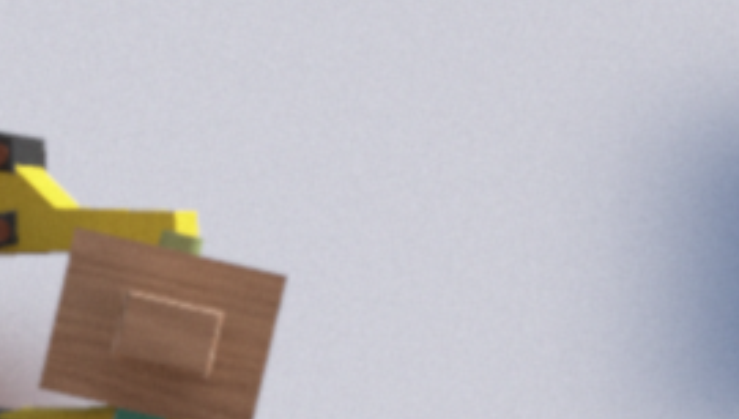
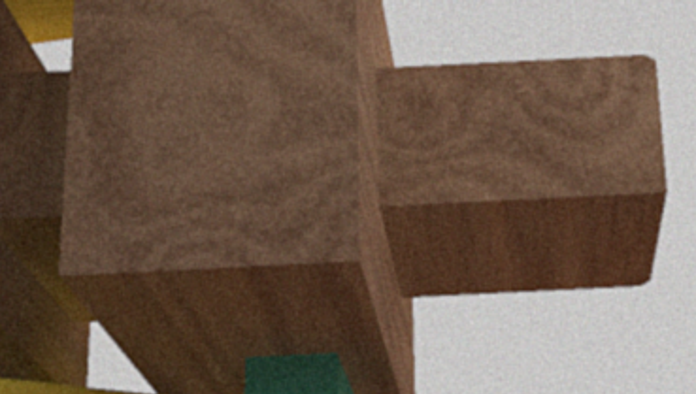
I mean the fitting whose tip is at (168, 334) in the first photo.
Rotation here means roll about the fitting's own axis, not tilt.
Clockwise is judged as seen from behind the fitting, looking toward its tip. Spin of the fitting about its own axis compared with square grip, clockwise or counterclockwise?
counterclockwise

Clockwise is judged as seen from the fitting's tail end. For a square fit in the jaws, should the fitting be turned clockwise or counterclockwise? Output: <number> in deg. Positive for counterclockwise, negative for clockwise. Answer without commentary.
-15

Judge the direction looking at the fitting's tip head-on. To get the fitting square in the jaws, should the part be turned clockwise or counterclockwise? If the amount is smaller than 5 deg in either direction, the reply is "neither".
counterclockwise

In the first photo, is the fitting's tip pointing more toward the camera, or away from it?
toward

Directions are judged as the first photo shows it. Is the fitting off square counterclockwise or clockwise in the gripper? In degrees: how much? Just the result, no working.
clockwise, 15 deg
